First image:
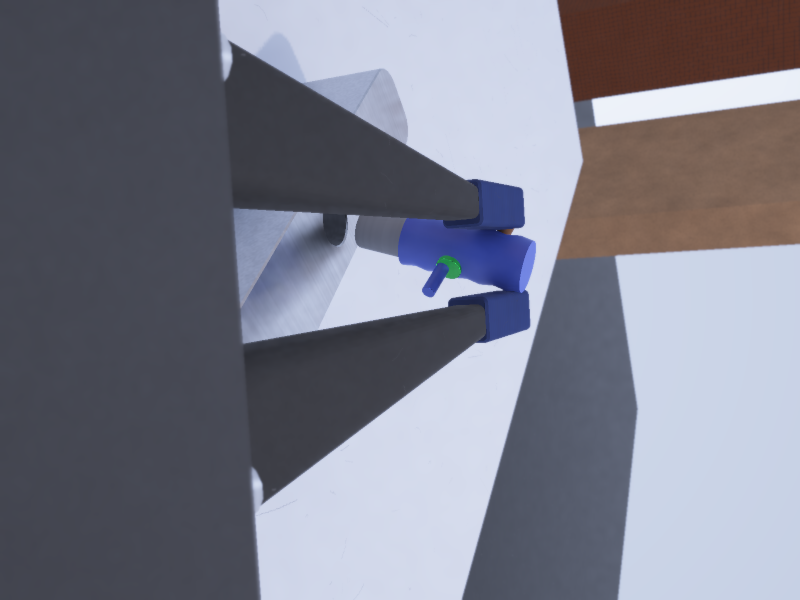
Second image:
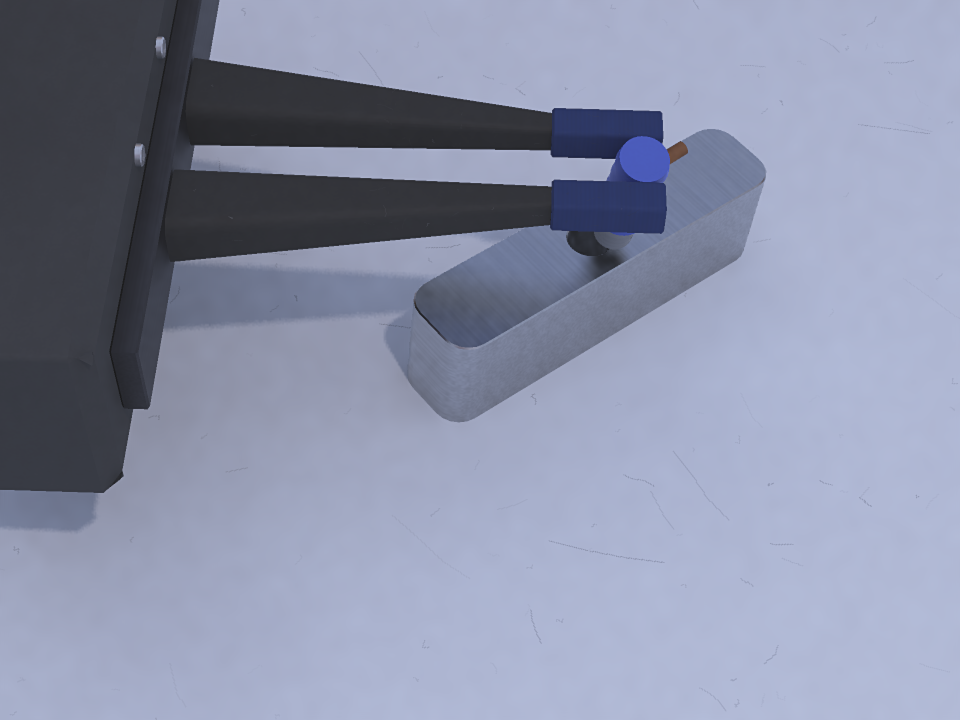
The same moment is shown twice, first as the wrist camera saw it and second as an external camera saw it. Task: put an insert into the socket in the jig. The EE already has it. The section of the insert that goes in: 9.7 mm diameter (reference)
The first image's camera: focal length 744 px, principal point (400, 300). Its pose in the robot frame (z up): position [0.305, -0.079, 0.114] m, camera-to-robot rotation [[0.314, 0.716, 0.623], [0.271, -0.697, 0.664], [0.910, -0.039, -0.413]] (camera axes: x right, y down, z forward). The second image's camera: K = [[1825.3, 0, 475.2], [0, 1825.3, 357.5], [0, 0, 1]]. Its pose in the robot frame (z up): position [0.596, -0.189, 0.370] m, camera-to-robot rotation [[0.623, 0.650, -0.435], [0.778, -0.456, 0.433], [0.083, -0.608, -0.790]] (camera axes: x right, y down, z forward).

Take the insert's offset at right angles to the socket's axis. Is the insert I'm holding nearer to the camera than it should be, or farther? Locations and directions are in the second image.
It's nearer than it should be.
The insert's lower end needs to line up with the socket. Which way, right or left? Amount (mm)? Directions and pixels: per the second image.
5.3 mm left
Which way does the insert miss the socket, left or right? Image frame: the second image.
right
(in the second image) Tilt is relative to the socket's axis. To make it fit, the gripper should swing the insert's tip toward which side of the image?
Right
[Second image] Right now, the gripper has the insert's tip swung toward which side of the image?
Left
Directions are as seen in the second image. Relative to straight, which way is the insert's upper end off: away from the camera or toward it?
Its upper end is off toward the camera.
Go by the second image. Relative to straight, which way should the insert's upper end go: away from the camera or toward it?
Its upper end should go away from the camera.
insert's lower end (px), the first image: (363, 227)
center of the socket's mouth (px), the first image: (335, 221)
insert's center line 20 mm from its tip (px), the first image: (442, 246)
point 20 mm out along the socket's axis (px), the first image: (414, 214)
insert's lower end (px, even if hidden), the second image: (612, 232)
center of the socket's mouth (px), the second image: (589, 238)
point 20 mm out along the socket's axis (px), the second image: (600, 183)
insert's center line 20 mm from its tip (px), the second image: (628, 197)
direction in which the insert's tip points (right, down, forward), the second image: [-0.11, 0.35, 0.93]
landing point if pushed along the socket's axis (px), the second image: (610, 244)
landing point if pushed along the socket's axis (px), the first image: (346, 228)
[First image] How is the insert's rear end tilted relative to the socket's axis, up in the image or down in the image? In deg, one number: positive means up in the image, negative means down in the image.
-17
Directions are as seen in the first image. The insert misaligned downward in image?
Yes
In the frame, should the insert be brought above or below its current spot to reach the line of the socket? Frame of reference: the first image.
Above
